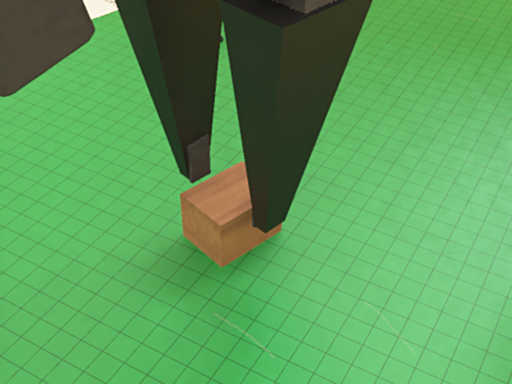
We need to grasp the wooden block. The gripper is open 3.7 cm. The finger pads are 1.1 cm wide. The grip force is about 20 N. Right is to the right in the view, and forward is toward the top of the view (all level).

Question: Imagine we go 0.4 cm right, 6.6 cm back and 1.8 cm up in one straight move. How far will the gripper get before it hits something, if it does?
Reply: About 0.6 cm
